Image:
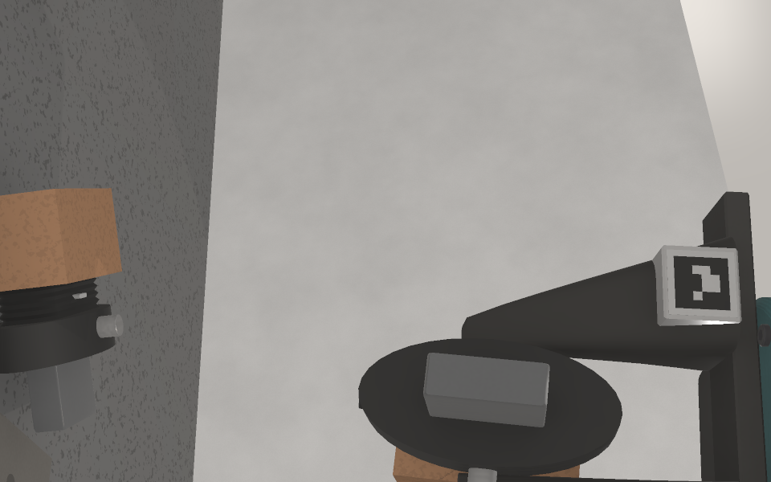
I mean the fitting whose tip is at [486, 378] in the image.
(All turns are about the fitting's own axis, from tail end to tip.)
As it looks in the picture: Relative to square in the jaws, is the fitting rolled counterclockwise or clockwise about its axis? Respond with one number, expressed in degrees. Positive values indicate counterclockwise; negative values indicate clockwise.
-4
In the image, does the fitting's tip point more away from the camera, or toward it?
Toward
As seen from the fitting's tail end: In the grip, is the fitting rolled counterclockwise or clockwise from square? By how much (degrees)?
4° counterclockwise
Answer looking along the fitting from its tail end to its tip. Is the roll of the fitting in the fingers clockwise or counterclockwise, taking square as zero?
Counterclockwise
